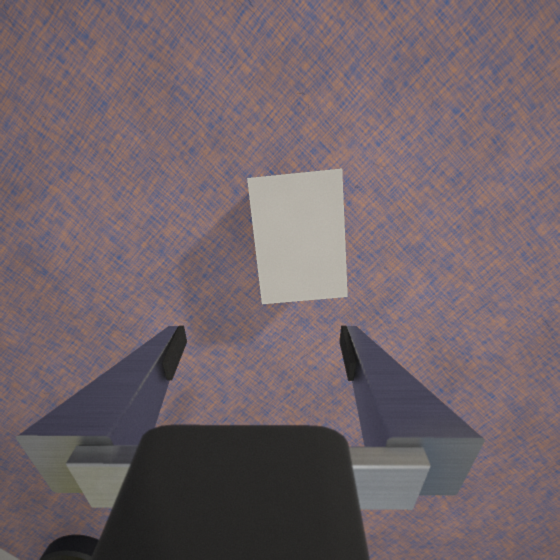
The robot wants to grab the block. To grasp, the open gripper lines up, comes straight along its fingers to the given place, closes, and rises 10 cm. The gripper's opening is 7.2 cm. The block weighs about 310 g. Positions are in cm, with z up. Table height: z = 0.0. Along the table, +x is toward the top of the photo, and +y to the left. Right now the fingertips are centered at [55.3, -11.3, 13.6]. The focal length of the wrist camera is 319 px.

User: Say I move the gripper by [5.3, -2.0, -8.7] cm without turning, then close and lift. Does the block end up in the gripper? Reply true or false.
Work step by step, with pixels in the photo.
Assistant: Open fingertips: [246, 208] and [351, 207]
Their height above the table: 4.9 cm
Way in: clear.
The fingers overlap it by 3.7 cm from their tips.
Width at the pads: 5.4 cm
Once gripped, the pads press on it head-on.
Weight: about 310 g
Center of mass: [297, 232]
The pads can hold that.
Answer: true

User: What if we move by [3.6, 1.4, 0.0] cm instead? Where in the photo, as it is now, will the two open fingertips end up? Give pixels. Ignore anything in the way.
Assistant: [147, 257] and [311, 256]

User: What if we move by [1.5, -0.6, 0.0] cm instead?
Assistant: [197, 302] and [355, 302]

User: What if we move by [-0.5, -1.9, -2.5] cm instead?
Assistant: [234, 322] and [366, 322]

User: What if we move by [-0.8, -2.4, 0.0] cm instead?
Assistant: [238, 348] and [390, 348]

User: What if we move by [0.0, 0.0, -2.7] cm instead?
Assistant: [200, 312] and [331, 312]

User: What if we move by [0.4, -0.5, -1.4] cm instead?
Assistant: [203, 314] and [346, 314]

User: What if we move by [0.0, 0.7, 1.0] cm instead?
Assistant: [164, 342] and [327, 342]
